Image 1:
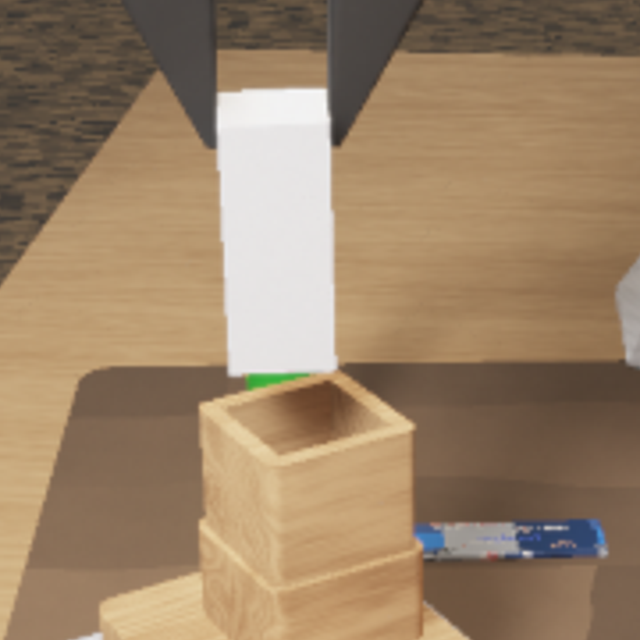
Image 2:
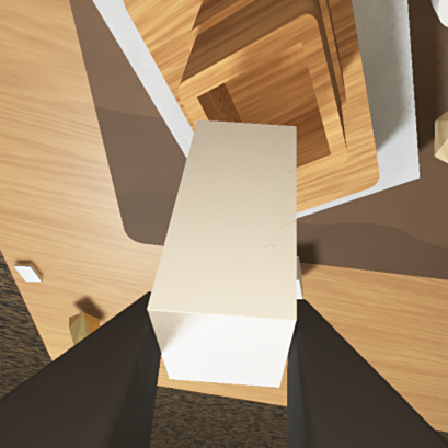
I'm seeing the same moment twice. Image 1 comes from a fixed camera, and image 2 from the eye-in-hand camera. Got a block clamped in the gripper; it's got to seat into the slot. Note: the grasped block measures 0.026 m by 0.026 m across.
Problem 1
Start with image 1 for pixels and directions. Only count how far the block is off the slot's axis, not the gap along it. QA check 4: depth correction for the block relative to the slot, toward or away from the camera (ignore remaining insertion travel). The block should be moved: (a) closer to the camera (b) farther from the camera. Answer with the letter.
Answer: b
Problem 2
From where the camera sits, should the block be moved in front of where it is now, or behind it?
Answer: behind
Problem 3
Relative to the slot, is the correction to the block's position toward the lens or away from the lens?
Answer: Away from the lens
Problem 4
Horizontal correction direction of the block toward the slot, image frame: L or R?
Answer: R
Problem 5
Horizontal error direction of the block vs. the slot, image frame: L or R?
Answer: L
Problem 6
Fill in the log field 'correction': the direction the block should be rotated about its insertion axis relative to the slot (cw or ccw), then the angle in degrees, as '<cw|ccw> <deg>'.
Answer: ccw 27
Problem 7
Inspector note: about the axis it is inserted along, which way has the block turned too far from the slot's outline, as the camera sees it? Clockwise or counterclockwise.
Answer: clockwise
